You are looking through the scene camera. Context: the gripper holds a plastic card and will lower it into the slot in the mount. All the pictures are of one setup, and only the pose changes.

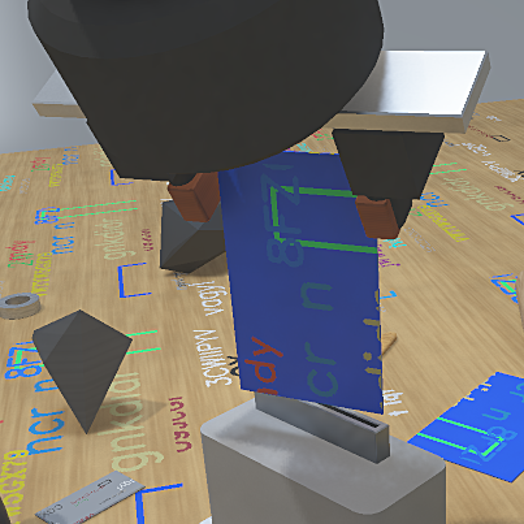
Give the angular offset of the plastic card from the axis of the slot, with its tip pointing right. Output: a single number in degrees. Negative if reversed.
0.0
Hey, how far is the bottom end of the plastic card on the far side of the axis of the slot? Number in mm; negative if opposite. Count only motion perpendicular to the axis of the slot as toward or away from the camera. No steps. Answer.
-2.8
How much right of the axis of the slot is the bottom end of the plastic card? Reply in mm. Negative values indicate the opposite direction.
-2.5
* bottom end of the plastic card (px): x=309, y=401
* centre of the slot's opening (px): x=317, y=400
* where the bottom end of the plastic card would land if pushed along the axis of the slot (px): x=310, y=405
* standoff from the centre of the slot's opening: 1.5 mm

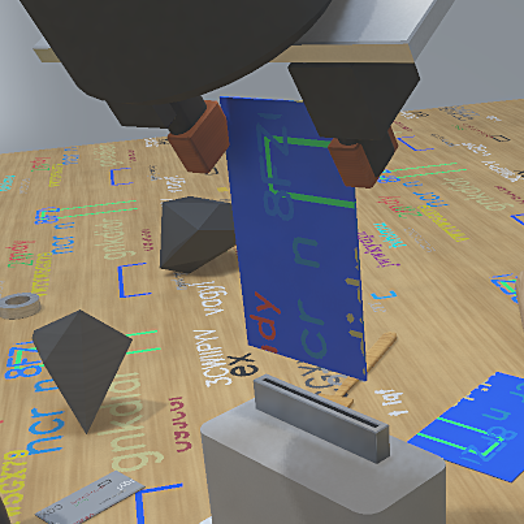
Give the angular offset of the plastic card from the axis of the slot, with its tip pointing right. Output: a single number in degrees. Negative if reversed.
0.9
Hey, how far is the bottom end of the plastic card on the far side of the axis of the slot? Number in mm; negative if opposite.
-3.4
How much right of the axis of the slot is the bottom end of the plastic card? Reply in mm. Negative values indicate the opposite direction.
-3.4
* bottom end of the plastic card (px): x=304, y=362
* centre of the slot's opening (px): x=317, y=400
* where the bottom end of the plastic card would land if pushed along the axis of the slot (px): x=307, y=406
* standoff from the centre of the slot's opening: 16.7 mm

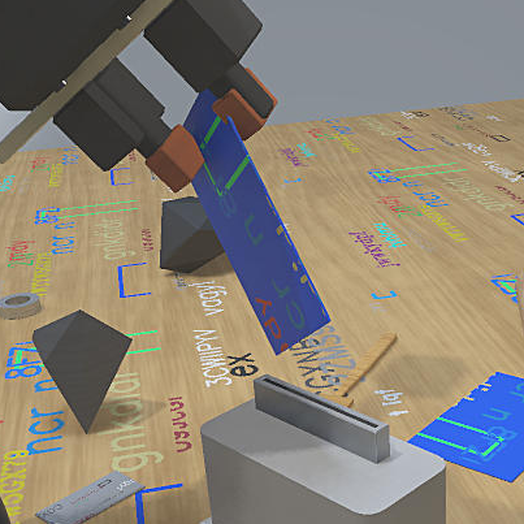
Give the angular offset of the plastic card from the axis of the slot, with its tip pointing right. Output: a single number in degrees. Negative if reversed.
22.1
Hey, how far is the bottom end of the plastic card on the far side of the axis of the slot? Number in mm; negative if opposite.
0.9
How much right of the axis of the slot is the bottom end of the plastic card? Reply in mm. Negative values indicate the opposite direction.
-3.7
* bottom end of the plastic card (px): x=301, y=340
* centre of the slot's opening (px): x=317, y=400
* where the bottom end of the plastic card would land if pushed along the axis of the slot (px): x=306, y=400
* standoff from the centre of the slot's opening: 22.9 mm

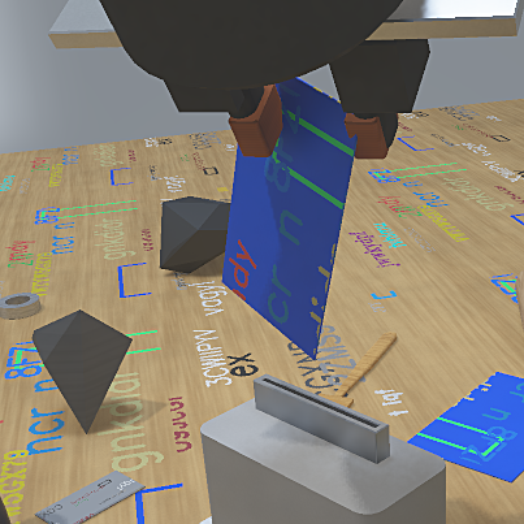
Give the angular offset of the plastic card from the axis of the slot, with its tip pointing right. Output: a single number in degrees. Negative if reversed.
-11.7
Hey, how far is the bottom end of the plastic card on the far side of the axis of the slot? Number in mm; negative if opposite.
16.5
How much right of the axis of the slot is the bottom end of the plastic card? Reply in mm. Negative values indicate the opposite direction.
-15.3
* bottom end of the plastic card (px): x=266, y=319
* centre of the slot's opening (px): x=317, y=400
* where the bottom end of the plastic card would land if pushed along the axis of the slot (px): x=272, y=382
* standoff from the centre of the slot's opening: 24.8 mm

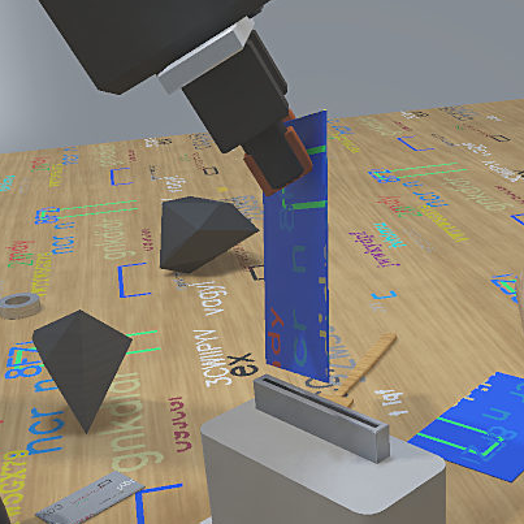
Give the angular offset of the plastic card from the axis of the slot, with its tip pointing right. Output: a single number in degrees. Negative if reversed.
-3.5
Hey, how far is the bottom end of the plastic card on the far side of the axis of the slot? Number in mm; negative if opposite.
6.1
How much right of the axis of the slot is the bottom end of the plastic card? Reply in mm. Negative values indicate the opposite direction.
-6.9
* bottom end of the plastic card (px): x=295, y=372
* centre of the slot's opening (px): x=317, y=400
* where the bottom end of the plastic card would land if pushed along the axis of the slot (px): x=296, y=393
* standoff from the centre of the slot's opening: 8.2 mm
